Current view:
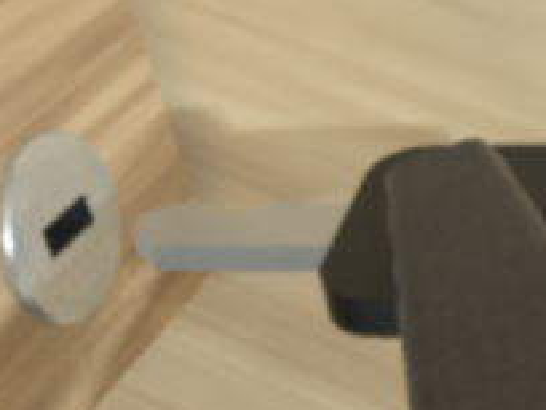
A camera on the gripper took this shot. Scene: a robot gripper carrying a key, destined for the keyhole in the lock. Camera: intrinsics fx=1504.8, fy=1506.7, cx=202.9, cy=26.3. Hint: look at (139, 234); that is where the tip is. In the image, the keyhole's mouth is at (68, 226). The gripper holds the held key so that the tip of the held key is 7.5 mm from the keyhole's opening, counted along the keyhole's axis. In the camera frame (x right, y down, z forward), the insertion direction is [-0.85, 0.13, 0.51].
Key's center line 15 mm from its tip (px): (292, 234)
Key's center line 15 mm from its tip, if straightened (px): (282, 224)
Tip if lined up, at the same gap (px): (134, 221)
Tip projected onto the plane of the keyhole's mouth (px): (72, 238)

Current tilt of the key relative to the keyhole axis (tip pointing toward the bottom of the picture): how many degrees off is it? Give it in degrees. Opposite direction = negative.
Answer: -3.7

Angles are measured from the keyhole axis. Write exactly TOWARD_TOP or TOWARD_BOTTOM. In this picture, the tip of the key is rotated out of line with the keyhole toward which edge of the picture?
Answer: TOWARD_TOP

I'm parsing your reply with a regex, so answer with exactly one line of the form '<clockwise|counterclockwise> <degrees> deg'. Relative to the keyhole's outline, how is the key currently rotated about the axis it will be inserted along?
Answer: counterclockwise 5.5 deg

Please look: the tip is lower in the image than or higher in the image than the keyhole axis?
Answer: Lower

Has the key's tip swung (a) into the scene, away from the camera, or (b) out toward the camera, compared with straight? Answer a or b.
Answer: b

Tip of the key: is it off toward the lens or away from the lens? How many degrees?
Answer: Toward the lens, 7.1°

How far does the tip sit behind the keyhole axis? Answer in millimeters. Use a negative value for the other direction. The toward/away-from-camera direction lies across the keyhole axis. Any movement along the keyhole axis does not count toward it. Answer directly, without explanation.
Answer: 0.6
